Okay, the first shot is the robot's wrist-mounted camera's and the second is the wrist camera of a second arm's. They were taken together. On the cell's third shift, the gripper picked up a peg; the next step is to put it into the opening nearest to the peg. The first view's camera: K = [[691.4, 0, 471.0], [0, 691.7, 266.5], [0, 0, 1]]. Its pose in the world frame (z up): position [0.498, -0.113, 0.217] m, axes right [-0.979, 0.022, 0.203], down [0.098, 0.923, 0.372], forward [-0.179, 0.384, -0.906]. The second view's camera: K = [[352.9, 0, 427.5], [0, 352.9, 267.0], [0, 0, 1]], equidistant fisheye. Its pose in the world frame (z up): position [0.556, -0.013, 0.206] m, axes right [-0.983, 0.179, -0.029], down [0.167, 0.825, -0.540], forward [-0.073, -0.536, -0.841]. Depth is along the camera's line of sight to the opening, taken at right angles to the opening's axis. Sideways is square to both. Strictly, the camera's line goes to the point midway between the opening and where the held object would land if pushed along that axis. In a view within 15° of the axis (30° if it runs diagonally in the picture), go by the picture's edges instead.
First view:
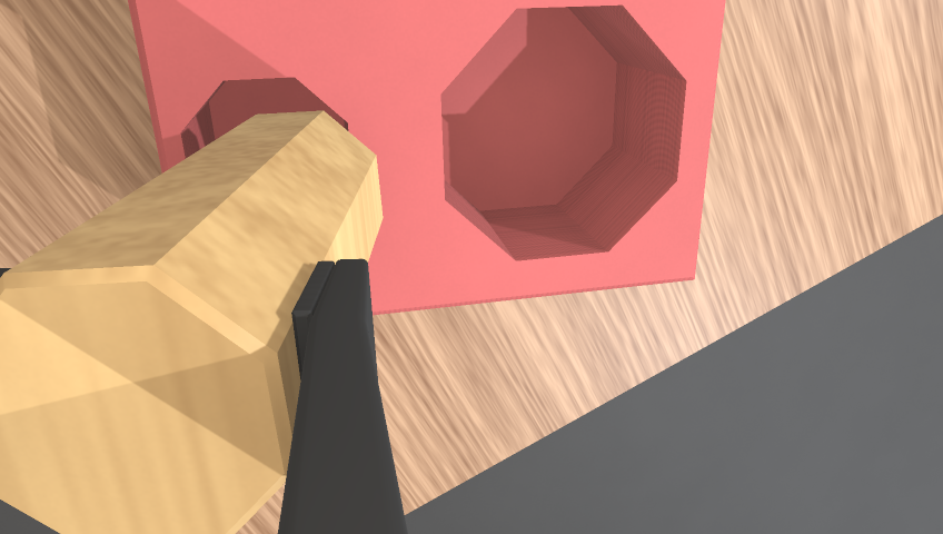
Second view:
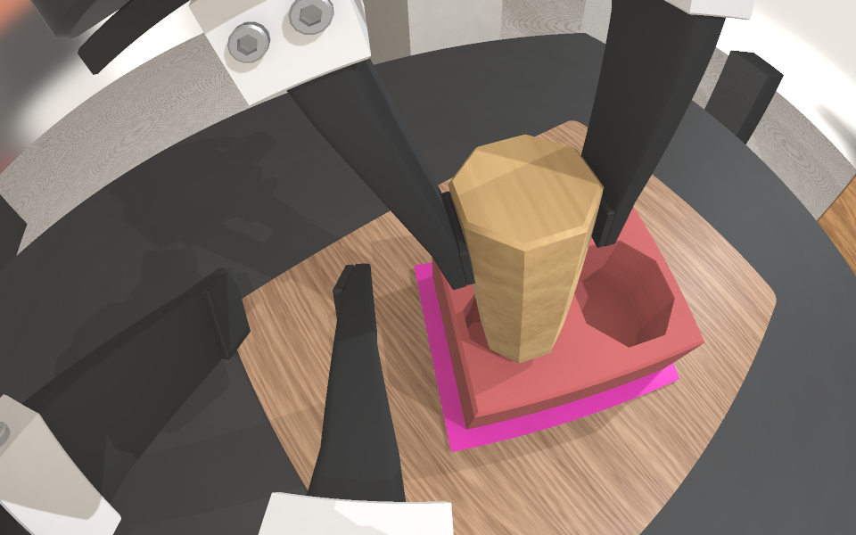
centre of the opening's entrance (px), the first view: x=270, y=160
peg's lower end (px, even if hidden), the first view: x=302, y=189
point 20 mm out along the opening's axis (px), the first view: x=264, y=183
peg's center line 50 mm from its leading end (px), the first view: x=238, y=272
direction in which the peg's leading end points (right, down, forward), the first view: [-0.01, -0.38, 0.93]
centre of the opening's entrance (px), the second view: x=503, y=317
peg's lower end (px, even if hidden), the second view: x=521, y=323
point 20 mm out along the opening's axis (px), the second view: x=510, y=297
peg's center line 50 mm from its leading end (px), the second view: x=524, y=270
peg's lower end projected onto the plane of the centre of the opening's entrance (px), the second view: x=520, y=326
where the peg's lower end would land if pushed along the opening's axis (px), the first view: x=303, y=186
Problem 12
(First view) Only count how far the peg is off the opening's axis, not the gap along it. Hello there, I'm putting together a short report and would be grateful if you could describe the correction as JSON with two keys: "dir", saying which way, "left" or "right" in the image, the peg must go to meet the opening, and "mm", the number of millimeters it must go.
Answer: {"dir": "left", "mm": 6.8}
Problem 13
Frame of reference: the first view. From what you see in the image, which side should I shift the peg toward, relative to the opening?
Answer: The left
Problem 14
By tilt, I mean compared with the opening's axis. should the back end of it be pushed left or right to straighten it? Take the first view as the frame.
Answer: right
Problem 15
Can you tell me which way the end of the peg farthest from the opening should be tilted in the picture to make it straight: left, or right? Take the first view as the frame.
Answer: Right
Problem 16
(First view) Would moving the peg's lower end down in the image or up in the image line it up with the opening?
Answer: up
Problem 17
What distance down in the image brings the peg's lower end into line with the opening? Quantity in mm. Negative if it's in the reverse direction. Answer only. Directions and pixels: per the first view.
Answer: -6.5
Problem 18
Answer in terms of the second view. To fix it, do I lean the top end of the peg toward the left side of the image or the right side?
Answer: Right side
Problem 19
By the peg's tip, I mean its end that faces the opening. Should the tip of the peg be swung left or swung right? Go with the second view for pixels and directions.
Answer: It should be swung left.
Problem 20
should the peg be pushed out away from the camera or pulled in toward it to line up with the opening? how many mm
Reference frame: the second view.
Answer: pushed out away from the camera, 1.0 mm
